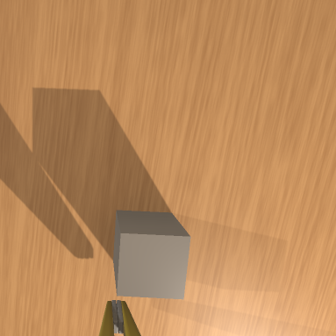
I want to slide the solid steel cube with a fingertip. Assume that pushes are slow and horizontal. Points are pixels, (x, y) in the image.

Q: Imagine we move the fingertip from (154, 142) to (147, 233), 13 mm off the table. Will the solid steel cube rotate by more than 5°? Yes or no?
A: No
